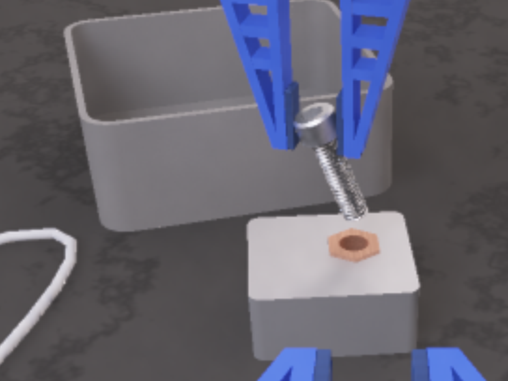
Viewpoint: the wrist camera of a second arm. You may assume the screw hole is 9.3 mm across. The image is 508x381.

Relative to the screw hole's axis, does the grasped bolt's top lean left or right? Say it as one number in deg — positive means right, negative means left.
-20

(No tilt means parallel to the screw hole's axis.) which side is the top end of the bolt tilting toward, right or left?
left

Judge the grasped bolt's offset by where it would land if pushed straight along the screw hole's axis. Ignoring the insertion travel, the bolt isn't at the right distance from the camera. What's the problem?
It's too far from the camera.

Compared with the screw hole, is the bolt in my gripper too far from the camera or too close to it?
It's too far from the camera.

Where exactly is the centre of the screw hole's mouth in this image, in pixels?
(353, 243)

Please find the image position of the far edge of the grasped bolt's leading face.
(356, 207)

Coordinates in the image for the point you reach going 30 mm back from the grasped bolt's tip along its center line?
(319, 130)

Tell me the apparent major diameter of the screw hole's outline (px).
30 px

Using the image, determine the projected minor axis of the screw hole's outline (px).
16 px

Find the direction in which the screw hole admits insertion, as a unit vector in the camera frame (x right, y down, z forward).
[0.00, 0.76, 0.65]

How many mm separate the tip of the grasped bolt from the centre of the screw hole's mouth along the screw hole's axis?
8.2 mm

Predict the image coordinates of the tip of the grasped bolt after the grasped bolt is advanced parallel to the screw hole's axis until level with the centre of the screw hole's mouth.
(356, 237)
